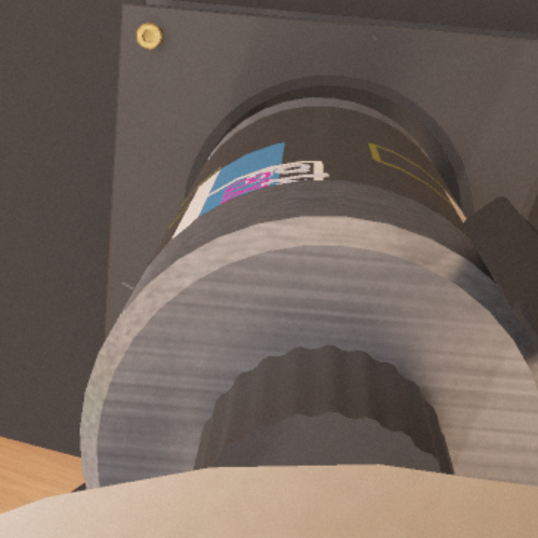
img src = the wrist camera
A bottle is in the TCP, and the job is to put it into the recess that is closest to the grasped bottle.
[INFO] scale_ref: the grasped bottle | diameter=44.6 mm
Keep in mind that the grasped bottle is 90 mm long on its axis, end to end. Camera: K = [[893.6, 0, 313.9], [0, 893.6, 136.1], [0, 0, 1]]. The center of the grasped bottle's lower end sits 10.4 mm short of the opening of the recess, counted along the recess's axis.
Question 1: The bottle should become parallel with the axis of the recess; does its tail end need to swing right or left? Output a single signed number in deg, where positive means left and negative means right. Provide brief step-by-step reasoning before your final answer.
Leading end at (318, 221)
50 mm back along its center line: (320, 337)
If it were straight, that would be at (320, 337)
The difference has a component of 0.0 px left
At about 8.32 px/mm, that's 0.0 / 8.32 = 0.0 mm
Its tail end leans asin(0.0 / 50) = 0° that way
So: 0
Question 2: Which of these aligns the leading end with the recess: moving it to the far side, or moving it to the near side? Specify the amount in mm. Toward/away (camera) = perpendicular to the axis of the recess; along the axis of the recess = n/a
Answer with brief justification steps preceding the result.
Leading end at (318, 221), recess at (328, 219)
Gap along the axis ≈ 10.4 mm
Pushed straight in, it lands at (318, 206)
Its miss has a component of 13.8 px to the near side
Scale that way ≈ 5.17 px/mm
Offset = 13.8 / 5.17 = 2.7 mm
So: 2.7 mm to the far side
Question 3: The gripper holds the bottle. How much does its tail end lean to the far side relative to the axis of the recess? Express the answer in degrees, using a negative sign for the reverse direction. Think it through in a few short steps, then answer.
If it were straight, the bottle would be seen about 16° from end-on
It's seen about 16° from end-on
Its tail end leans 16 - 16 = 0°
So: 0
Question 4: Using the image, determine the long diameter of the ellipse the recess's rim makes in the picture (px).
269
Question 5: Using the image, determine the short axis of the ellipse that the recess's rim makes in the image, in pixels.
258
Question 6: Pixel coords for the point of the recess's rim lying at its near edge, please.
(323, 86)
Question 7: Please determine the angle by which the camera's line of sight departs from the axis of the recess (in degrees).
16
